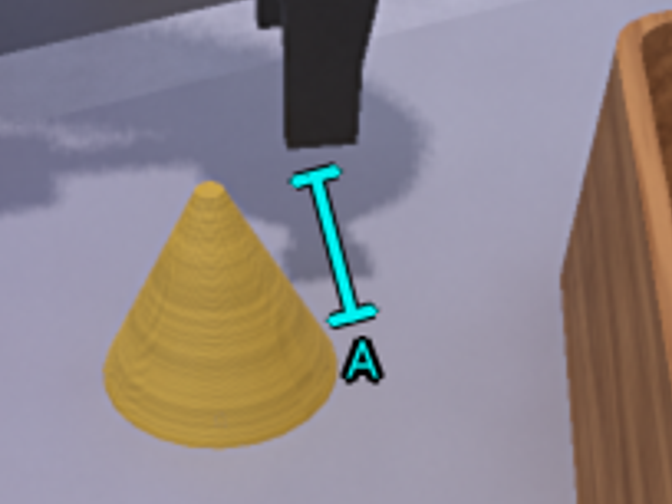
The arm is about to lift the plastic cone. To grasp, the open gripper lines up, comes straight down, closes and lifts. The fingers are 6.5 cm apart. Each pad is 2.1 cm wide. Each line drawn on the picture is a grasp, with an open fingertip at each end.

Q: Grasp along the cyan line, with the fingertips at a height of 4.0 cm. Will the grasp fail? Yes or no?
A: Yes
